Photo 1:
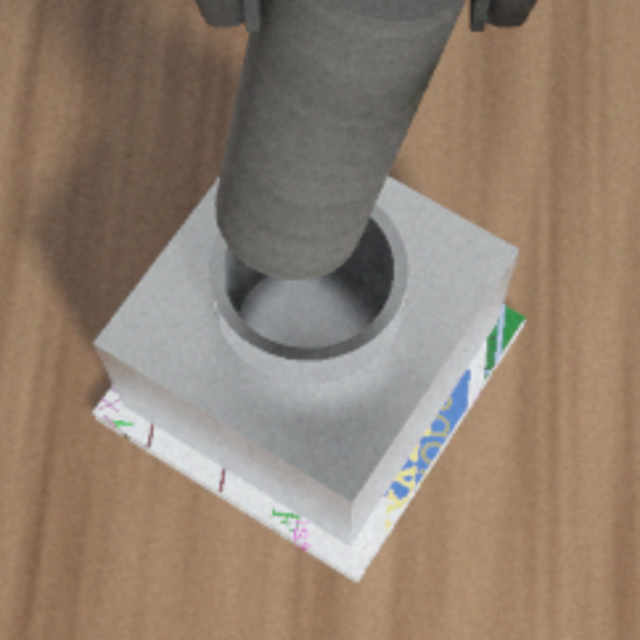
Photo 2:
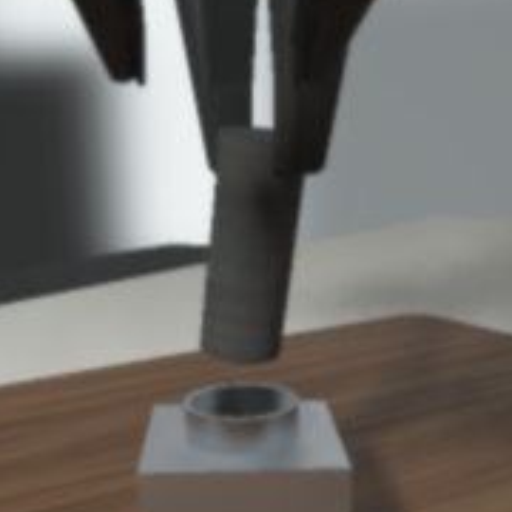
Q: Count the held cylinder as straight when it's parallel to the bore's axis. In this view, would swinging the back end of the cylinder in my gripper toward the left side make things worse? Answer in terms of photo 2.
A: No

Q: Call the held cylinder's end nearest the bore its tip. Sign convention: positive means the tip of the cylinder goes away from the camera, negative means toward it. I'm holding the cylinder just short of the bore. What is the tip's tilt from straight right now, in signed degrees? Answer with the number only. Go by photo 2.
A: 8.9

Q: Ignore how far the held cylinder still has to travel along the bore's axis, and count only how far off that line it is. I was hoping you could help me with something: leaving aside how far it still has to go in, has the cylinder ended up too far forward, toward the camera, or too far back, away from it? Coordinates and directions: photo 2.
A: back

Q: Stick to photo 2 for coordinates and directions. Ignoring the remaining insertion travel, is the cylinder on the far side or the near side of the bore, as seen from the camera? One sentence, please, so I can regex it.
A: It is on the far side.

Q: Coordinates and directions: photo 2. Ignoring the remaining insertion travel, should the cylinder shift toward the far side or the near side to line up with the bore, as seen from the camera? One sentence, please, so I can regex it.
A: It should shift toward the near side.
